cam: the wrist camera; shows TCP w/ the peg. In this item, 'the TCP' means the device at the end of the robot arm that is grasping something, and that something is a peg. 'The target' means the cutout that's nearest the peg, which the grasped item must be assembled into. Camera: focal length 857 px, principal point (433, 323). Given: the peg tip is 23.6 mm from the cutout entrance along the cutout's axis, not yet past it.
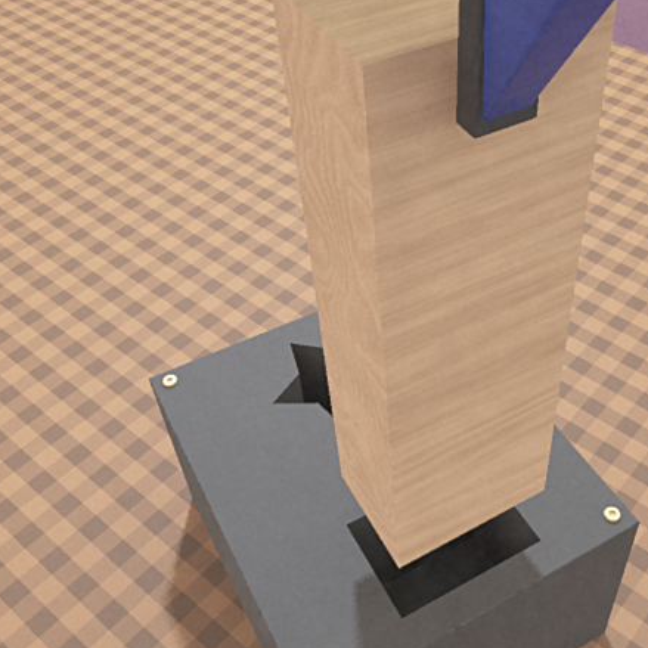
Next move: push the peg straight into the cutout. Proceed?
Yes. It's lined up and straight, so slide it straight in.
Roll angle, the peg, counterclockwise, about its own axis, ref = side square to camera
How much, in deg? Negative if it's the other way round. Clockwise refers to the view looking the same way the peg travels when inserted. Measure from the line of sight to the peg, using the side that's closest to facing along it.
+31
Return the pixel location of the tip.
(442, 482)
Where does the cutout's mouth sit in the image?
(442, 532)
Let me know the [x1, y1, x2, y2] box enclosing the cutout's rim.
[345, 458, 541, 618]
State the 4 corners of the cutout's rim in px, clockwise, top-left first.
(345, 524), (478, 458), (541, 540), (401, 618)
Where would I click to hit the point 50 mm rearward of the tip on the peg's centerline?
(442, 348)
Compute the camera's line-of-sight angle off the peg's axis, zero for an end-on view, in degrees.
34°
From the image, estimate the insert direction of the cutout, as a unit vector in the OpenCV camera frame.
[0.00, 0.70, 0.71]
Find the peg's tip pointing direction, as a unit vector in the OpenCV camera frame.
[0.01, 0.70, 0.71]
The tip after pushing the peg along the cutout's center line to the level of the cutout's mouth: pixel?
(441, 531)
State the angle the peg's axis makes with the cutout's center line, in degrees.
0°
